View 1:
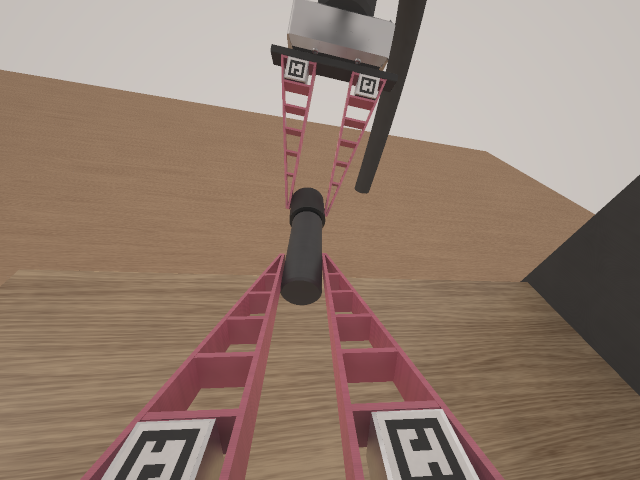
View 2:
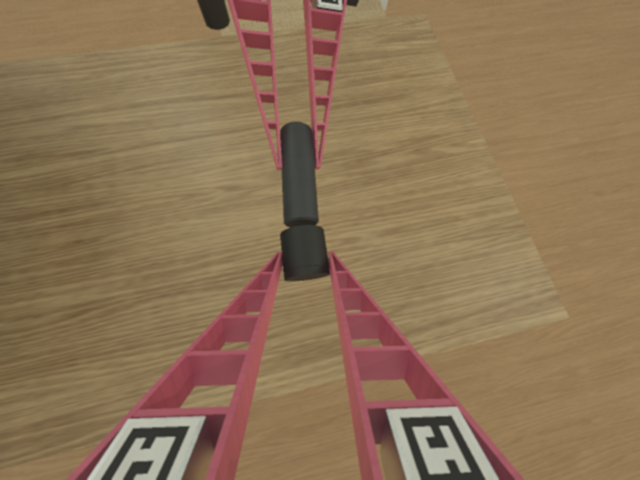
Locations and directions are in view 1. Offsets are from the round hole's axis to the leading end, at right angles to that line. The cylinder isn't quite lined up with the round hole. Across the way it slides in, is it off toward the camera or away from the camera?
toward

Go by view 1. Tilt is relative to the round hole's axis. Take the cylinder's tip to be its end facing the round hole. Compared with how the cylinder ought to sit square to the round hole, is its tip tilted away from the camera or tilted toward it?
Away from the camera

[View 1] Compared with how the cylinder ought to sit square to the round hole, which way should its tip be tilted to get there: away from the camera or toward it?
Toward it

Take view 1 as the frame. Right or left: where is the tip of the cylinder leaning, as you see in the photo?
right

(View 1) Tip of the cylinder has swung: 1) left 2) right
2

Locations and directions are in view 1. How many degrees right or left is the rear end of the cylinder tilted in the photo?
3° left.
